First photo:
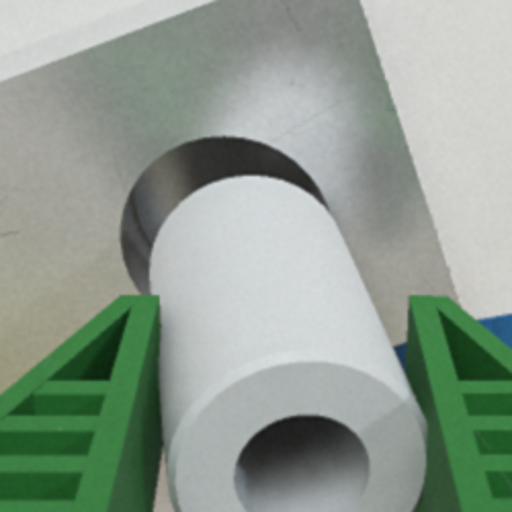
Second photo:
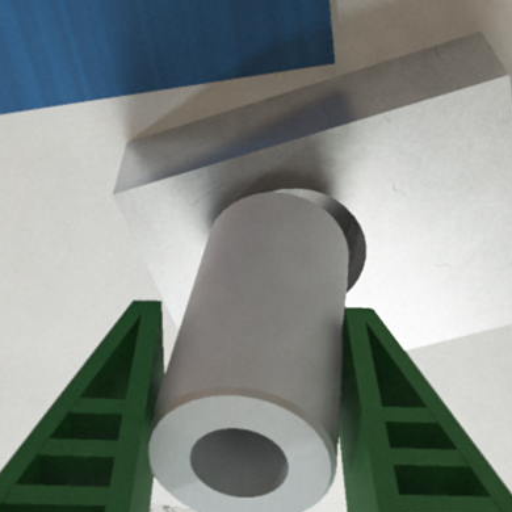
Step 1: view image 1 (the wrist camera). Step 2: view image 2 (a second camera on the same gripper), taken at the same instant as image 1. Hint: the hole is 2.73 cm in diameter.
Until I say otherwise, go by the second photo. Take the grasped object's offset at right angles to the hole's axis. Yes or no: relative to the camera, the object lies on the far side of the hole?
No
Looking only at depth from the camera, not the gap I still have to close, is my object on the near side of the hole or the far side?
It's on the near side.
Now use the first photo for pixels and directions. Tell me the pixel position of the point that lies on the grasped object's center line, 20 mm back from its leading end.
[267, 339]
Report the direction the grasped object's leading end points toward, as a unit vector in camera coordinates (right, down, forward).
[-0.15, -0.49, 0.86]
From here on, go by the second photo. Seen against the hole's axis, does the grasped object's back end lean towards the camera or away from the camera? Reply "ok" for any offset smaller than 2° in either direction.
ok
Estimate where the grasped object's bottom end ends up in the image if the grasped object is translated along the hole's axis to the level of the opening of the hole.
[276, 243]
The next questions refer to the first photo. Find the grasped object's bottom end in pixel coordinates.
[249, 271]
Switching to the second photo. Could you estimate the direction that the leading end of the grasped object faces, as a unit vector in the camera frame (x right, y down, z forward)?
[0.12, -0.62, 0.78]
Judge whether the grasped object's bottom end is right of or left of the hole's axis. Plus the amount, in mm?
2.6 mm left
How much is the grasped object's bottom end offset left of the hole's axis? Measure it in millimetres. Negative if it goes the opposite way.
2.6
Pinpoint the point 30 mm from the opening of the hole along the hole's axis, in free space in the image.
[298, 364]
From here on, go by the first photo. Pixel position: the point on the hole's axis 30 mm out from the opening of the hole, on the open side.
[216, 339]
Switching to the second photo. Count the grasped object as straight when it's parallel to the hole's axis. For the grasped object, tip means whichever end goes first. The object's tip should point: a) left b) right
a
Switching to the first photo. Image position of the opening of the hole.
[227, 241]
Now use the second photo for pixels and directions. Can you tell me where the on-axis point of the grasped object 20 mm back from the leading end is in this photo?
[264, 325]
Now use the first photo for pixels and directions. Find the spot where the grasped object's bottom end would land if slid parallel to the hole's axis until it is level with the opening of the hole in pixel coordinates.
[250, 259]
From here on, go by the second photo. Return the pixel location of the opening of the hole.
[291, 256]
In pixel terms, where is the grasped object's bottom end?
[276, 256]
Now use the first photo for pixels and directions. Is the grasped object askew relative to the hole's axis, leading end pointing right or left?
left
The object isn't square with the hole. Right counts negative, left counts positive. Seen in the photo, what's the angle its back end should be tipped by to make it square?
7°
